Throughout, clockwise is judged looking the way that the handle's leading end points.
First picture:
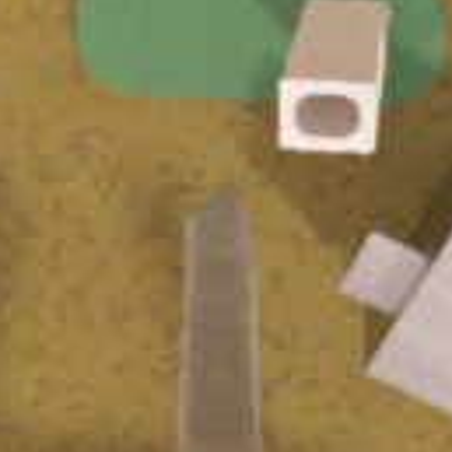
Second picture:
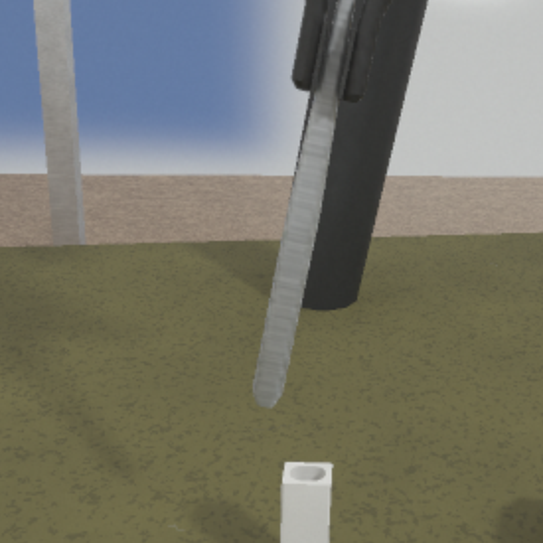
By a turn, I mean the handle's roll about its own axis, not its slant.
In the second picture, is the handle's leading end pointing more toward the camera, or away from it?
away
